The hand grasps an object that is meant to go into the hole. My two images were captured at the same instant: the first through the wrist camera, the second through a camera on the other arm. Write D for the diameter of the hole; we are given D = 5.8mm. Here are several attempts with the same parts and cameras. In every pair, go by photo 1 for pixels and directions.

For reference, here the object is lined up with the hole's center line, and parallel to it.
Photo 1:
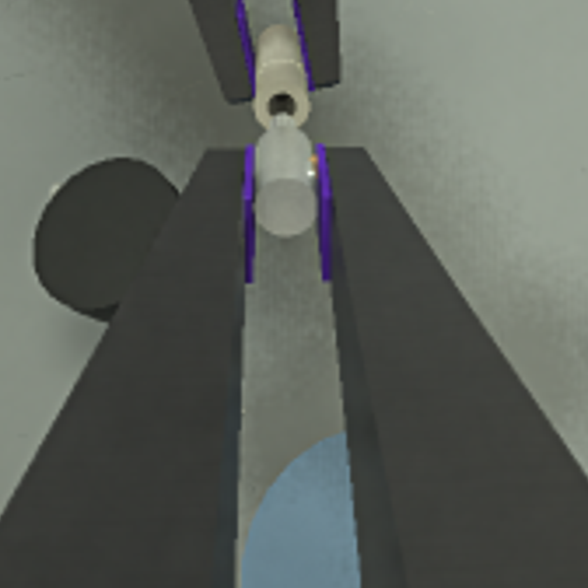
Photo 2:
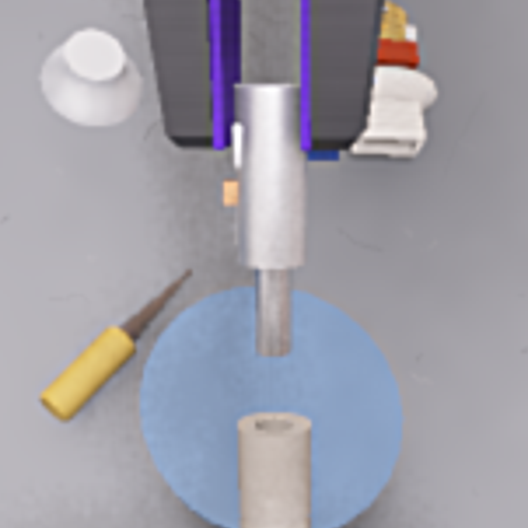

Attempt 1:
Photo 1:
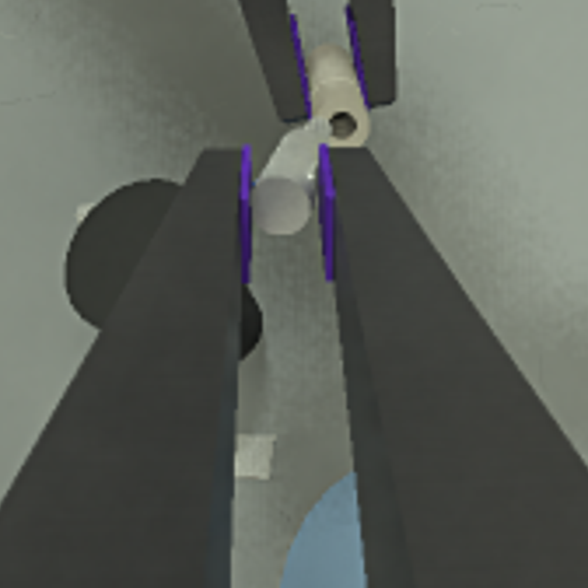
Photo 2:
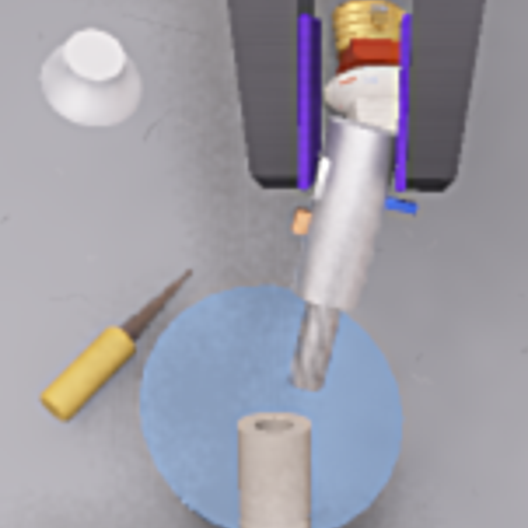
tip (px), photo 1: (318, 129)
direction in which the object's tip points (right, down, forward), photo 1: [0.17, -0.27, 0.95]

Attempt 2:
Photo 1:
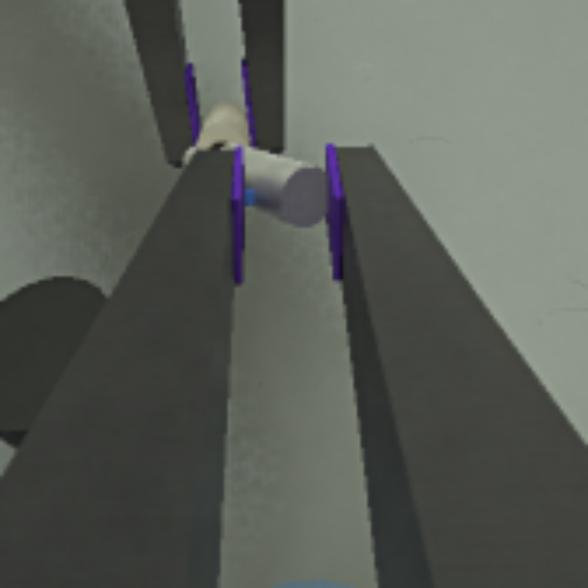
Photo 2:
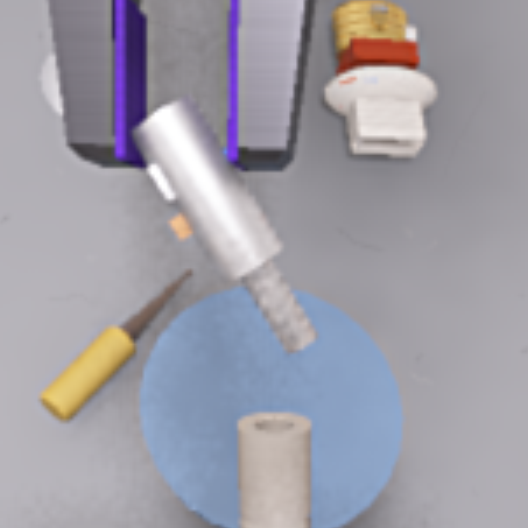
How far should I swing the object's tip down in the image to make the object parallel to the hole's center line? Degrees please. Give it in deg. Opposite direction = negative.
+1
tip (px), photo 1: (195, 159)
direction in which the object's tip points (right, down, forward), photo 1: [-0.58, -0.08, 0.81]

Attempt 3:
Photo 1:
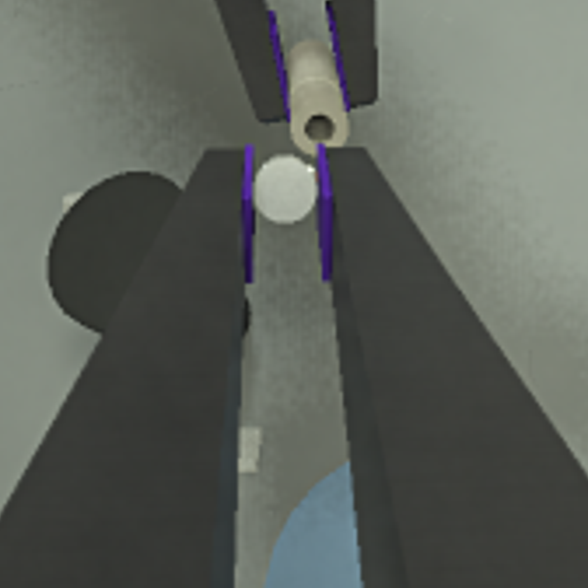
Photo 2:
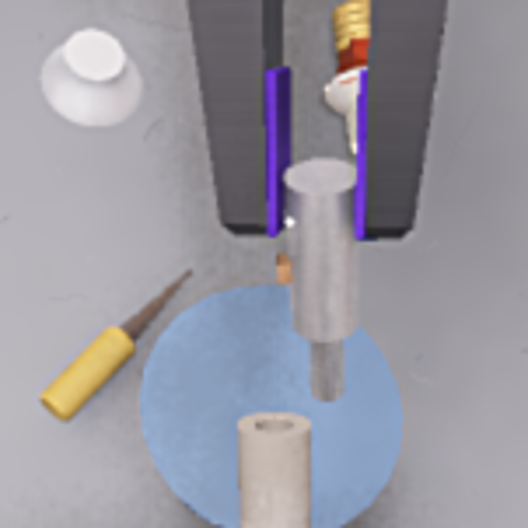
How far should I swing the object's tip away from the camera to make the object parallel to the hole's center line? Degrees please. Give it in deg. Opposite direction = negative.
-20
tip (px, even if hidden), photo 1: (284, 179)
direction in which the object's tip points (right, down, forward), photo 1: [-0.04, 0.06, 1.00]

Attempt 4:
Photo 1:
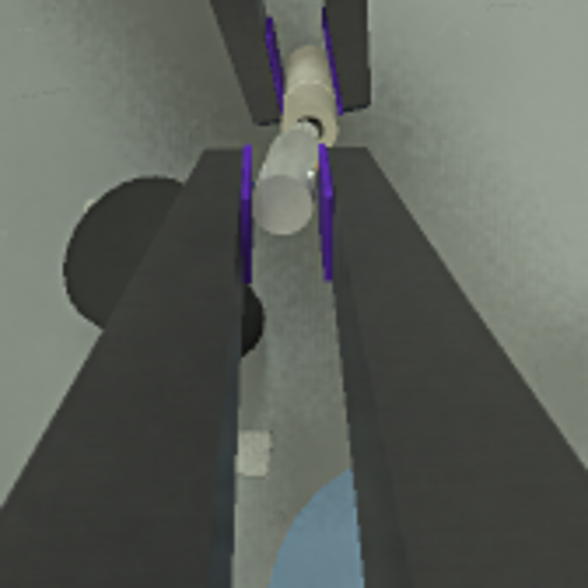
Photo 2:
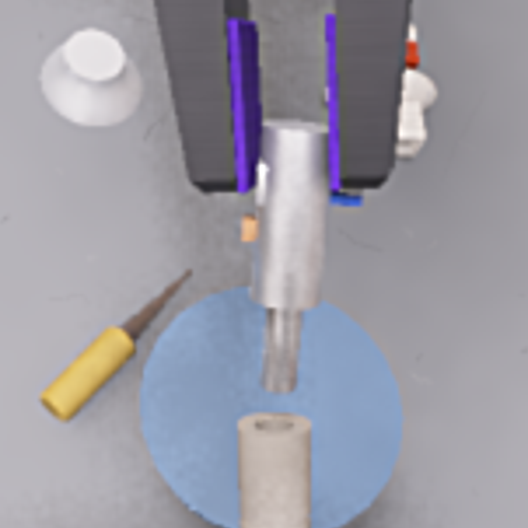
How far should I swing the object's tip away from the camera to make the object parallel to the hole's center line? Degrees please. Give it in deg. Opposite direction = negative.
-2
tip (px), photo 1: (304, 133)
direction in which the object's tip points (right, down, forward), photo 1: [0.09, -0.24, 0.97]
